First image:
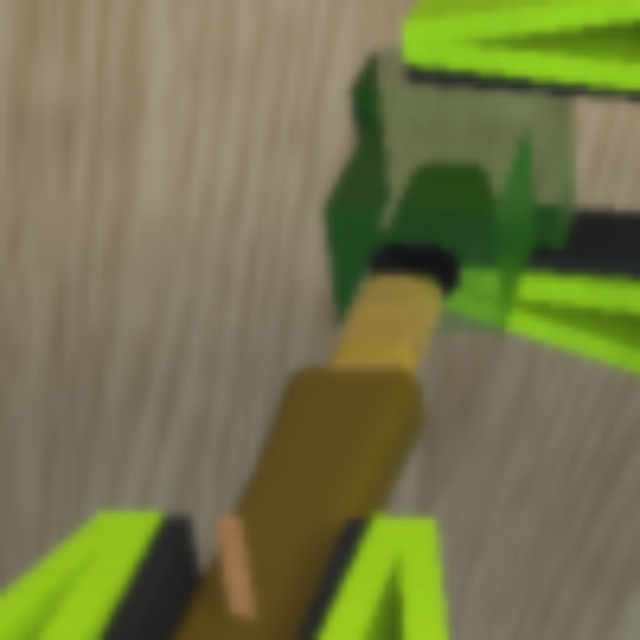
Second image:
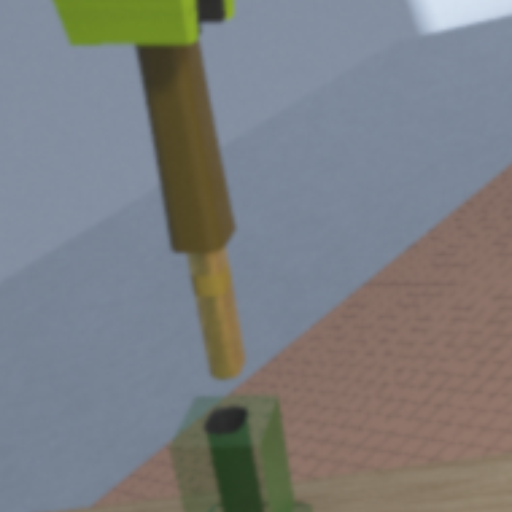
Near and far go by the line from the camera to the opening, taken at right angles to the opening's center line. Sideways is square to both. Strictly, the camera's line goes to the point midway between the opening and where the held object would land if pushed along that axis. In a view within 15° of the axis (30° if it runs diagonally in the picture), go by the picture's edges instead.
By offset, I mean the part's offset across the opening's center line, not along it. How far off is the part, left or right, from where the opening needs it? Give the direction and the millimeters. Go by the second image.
1 mm right
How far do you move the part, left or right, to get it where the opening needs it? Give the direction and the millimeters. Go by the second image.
1 mm left
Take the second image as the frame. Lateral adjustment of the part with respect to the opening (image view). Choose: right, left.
Left
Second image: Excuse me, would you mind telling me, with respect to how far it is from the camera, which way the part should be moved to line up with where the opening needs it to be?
Farther from the camera
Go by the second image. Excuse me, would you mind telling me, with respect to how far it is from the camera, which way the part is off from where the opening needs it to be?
Too near the camera
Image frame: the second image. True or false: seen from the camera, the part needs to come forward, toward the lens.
False
